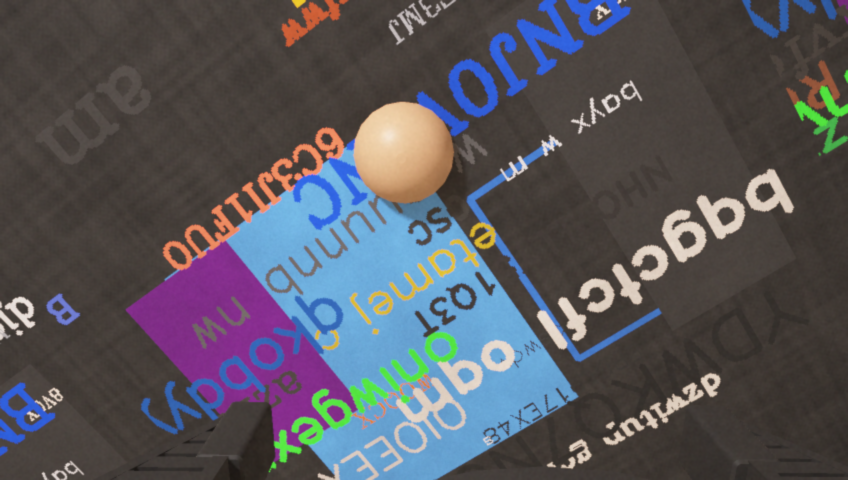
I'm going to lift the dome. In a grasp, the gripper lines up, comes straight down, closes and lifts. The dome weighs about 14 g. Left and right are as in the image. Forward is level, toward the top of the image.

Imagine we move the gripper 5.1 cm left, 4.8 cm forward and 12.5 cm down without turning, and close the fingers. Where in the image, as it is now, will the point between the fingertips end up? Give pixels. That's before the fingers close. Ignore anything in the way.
(332, 147)

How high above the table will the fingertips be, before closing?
1.3 cm

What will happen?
A finger hits the dome on the way in.

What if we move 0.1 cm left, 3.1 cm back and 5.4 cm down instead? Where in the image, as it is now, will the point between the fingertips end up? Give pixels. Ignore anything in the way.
(454, 411)

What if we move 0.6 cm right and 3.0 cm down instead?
(490, 360)

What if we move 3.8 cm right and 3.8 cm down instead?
(600, 347)

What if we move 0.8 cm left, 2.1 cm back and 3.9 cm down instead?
(435, 410)

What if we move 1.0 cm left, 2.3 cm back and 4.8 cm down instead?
(428, 401)
